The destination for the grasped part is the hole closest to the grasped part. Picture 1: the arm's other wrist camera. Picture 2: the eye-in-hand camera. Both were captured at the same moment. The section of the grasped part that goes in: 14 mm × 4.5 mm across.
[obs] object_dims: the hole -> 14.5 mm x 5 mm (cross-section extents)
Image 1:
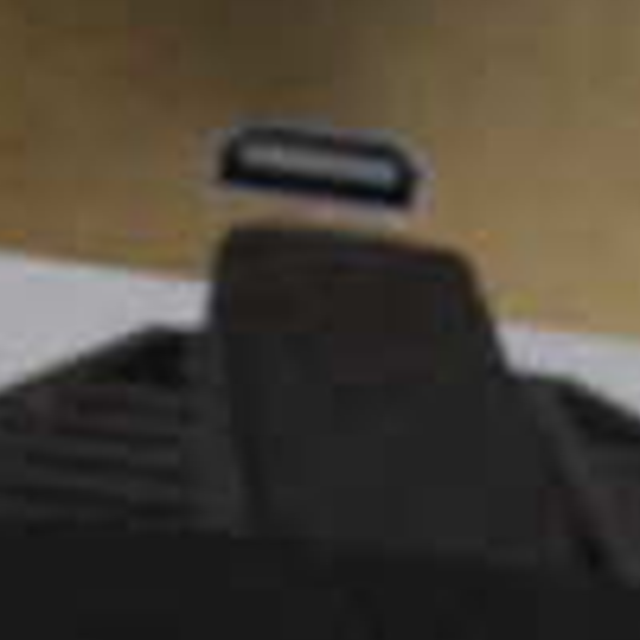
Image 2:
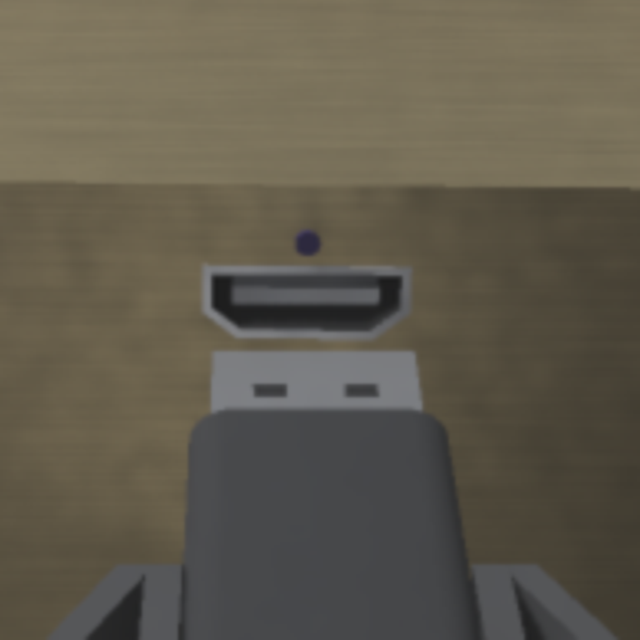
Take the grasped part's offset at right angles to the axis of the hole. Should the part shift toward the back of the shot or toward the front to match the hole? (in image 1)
Toward the front
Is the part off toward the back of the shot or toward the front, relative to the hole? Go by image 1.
Toward the back
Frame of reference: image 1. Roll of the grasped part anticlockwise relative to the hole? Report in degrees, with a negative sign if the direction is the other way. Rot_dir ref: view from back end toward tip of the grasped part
+1
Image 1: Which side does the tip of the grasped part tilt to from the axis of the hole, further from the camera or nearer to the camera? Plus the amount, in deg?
0 degrees
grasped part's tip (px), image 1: (325, 251)
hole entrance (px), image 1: (319, 166)
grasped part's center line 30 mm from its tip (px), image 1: (370, 457)
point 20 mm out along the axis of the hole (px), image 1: (343, 271)
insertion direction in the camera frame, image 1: [0.00, -0.42, 0.91]
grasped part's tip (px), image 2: (313, 377)
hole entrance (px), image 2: (306, 302)
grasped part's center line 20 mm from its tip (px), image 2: (325, 601)
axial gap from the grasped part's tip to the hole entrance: 11.4 mm
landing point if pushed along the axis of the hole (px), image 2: (307, 278)
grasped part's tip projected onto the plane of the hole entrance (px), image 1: (313, 193)
